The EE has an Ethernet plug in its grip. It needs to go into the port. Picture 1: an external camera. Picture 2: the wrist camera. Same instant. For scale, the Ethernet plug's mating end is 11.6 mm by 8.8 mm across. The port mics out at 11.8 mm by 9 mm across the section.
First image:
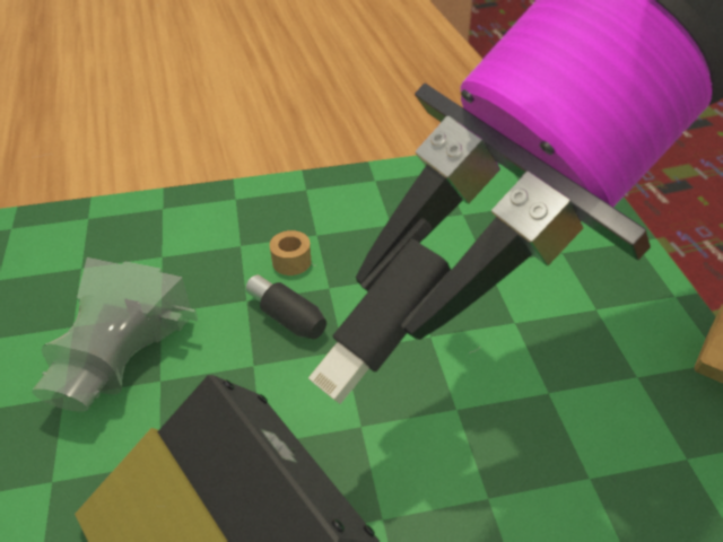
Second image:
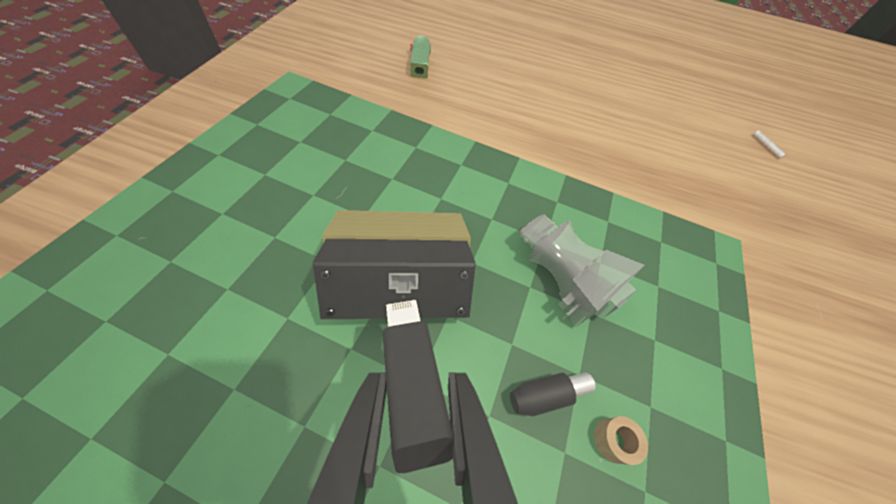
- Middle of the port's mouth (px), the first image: [278, 445]
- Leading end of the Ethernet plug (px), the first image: [324, 391]
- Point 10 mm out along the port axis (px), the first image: [299, 422]
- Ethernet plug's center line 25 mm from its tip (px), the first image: [372, 331]
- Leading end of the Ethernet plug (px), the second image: [401, 308]
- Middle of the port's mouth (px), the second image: [403, 281]
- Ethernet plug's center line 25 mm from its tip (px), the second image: [409, 357]
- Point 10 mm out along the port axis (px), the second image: [403, 293]
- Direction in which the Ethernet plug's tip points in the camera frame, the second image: [-0.22, -0.54, 0.81]
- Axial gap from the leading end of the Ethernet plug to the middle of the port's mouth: 23.3 mm
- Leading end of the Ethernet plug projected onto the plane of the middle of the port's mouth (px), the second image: [403, 278]
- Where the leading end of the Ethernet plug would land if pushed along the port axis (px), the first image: [276, 445]
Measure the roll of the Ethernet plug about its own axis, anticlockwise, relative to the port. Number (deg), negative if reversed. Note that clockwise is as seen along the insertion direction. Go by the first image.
6
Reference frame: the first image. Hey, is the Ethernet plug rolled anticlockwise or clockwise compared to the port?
Anticlockwise
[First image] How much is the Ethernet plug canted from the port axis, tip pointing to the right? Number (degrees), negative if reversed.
3
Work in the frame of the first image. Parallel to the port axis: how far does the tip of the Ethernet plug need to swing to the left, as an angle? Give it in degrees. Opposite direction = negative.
3
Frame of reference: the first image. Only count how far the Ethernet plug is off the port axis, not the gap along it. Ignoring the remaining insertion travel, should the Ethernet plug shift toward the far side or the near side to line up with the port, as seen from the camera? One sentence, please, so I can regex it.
It should shift toward the far side.
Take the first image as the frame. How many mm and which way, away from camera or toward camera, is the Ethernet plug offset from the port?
1.4 mm toward the camera.
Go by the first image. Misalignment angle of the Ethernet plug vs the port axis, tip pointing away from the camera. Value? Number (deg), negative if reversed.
-9
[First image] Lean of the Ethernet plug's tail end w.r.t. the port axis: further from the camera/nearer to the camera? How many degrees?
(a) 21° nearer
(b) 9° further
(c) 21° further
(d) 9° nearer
b
